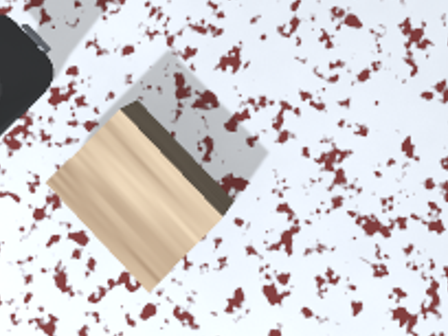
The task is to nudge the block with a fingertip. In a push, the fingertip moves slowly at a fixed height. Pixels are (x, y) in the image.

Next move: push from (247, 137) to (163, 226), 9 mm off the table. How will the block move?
It slides, and turns clockwise by about 45° (seen from above).
